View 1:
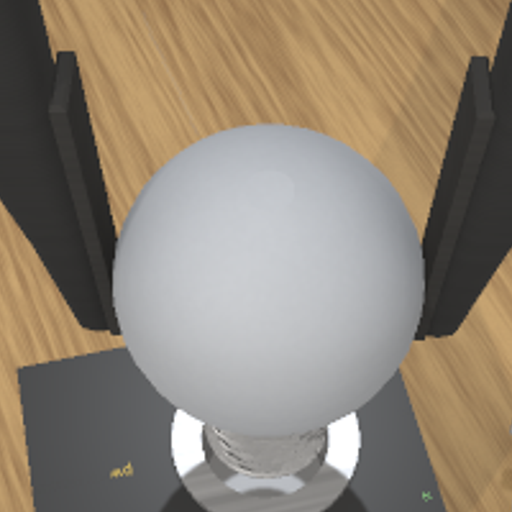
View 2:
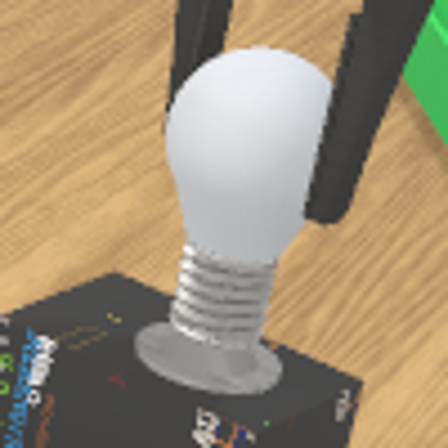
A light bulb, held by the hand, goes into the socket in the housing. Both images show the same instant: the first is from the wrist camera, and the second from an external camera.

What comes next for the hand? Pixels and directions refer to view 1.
It's lined up and straight, so guide it straight in.
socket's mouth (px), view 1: (265, 435)
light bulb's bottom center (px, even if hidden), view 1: (265, 421)
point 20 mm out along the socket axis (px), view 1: (266, 373)
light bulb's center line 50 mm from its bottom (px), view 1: (269, 203)
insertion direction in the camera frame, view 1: [0.01, 0.47, 0.88]
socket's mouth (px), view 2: (208, 353)
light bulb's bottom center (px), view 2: (214, 328)
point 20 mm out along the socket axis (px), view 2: (231, 251)
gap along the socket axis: 5 mm
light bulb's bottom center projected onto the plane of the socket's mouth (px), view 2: (208, 353)
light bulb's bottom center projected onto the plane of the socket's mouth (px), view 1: (265, 435)
